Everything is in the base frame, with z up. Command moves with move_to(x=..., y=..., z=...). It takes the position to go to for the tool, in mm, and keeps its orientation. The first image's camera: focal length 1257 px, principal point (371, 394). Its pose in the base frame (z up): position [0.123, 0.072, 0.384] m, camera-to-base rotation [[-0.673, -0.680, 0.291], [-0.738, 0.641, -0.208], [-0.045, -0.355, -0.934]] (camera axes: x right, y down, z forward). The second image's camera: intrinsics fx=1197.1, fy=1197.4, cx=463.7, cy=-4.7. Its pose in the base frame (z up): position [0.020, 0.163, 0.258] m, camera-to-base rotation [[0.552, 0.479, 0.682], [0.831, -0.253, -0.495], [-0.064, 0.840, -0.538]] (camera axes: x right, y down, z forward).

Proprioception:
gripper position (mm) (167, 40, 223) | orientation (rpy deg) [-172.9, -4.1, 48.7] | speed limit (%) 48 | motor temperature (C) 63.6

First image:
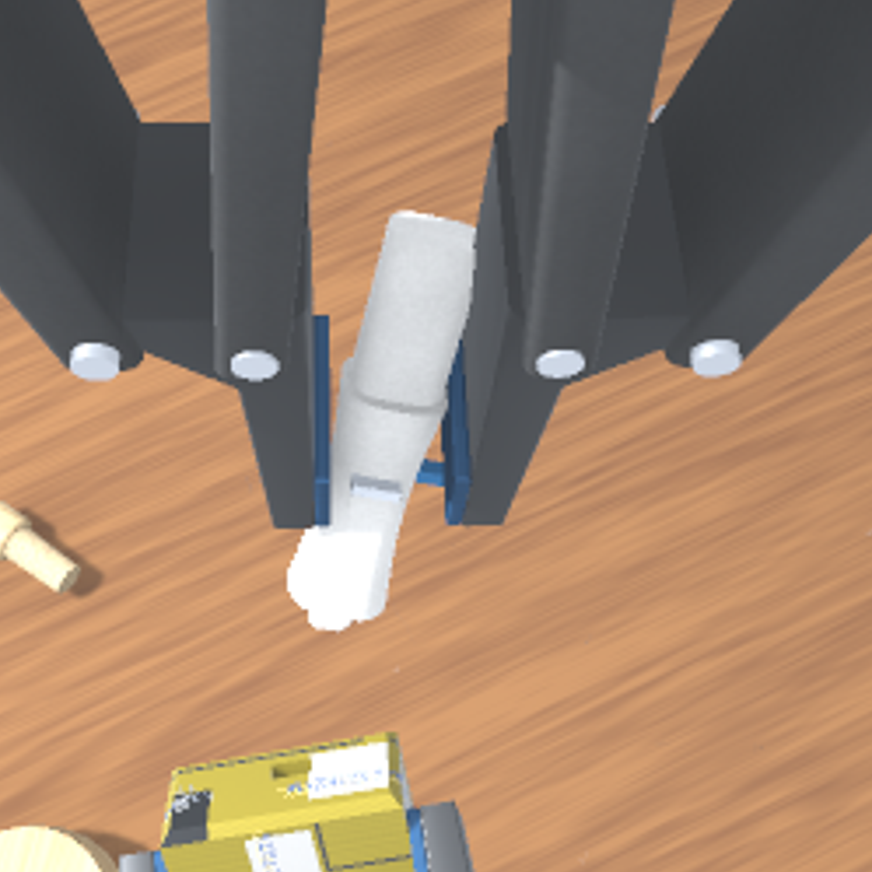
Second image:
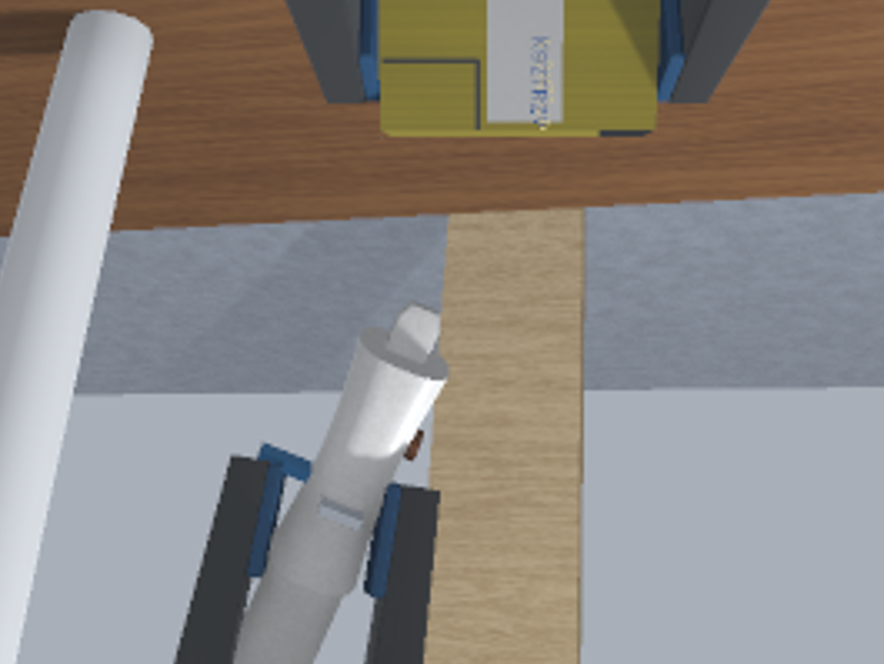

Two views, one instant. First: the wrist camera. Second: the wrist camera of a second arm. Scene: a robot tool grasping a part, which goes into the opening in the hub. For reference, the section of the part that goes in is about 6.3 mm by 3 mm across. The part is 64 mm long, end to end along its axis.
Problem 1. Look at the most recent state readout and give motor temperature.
63.6 C
